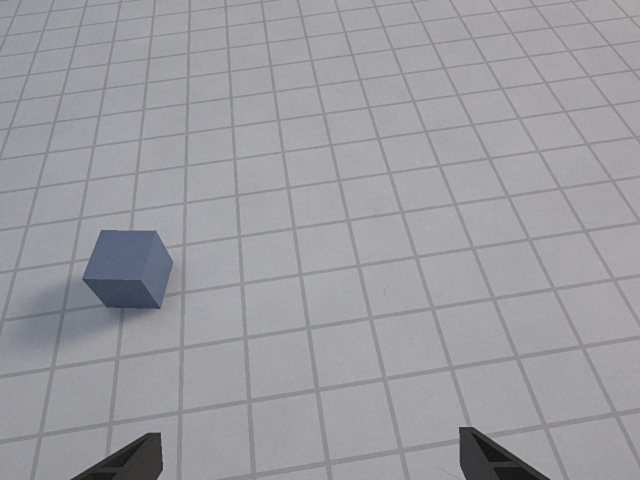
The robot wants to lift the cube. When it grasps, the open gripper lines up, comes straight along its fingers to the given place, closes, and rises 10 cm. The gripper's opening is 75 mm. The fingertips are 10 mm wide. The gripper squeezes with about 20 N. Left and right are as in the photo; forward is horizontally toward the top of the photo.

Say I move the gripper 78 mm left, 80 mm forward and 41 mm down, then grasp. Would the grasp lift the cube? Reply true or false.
true

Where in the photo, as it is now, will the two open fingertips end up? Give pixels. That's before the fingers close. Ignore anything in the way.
(48, 274) and (222, 268)

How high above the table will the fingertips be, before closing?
8 mm

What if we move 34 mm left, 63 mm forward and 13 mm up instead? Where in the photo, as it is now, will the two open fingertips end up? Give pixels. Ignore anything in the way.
(81, 228) and (321, 219)

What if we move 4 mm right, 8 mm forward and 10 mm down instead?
(193, 429) and (464, 425)

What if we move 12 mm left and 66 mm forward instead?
(162, 239) and (387, 231)

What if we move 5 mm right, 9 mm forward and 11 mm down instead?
(197, 426) and (465, 421)
